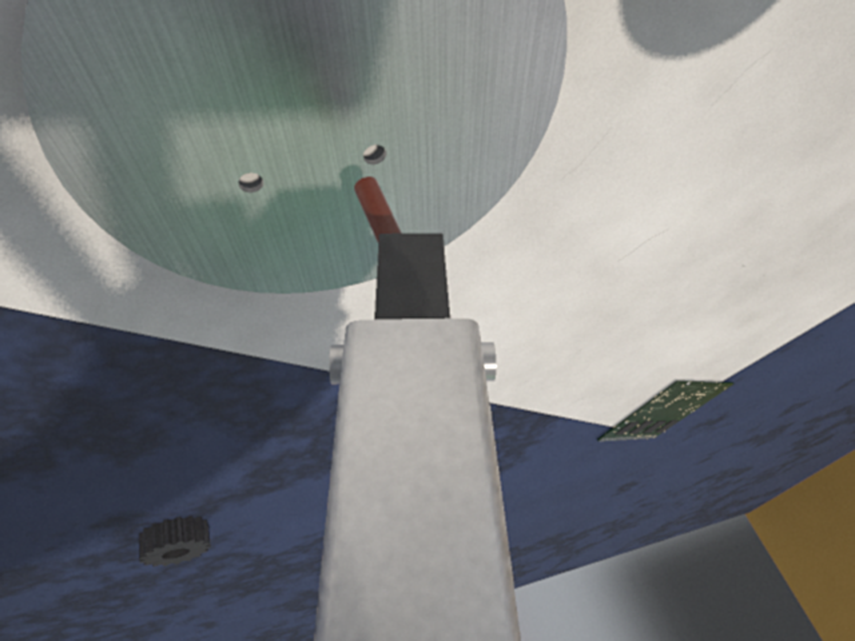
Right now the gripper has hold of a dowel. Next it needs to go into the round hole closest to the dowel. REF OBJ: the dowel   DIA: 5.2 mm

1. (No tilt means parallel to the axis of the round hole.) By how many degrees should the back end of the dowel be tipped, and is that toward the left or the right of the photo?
3°, toward the left.

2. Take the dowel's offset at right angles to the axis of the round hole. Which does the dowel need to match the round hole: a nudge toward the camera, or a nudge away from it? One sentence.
It needs a nudge away from the camera.

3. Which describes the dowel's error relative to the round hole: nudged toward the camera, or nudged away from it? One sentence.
It's nudged toward the camera.

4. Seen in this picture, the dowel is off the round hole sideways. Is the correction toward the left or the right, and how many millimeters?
Toward the right, 4.3 mm

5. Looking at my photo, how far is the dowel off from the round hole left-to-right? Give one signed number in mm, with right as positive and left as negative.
-4.3 mm

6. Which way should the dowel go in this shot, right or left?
It should go right.

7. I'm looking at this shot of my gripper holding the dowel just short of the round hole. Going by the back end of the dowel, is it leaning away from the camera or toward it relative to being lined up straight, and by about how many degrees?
Away from the camera, 6°
